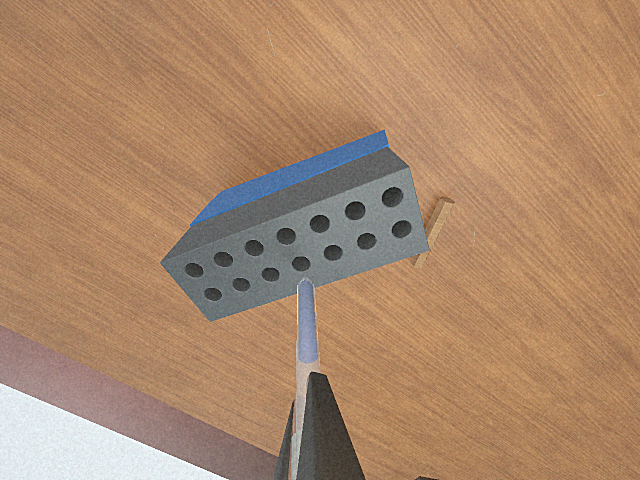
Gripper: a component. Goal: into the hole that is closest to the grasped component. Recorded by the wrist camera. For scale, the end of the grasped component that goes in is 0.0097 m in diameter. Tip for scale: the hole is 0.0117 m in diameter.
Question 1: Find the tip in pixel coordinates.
(305, 278)
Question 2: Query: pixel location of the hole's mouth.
(301, 264)
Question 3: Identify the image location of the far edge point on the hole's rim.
(300, 271)
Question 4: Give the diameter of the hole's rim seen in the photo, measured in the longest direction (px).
18
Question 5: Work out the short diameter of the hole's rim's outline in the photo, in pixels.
15
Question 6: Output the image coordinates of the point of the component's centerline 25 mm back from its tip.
(306, 307)
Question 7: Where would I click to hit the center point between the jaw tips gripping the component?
(308, 387)
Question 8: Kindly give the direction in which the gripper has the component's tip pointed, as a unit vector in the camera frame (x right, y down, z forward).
[-0.07, -0.49, 0.87]
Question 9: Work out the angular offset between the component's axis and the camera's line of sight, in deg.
37
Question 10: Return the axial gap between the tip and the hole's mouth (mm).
12
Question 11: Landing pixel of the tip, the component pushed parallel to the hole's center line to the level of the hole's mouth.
(306, 266)
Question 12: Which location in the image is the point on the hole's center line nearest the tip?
(300, 276)
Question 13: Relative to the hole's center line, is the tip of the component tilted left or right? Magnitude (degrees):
3° left
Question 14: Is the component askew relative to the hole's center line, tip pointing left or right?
Left
